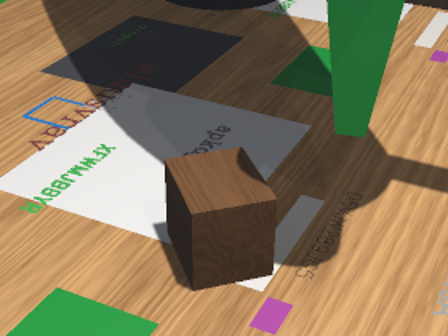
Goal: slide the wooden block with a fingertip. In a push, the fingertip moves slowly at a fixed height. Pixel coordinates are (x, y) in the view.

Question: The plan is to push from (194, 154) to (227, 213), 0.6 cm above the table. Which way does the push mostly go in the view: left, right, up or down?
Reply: down

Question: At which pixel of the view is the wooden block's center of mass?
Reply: (218, 216)

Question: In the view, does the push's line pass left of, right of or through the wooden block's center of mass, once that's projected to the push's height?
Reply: Right of it

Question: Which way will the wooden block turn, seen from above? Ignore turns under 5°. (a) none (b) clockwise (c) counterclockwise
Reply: b
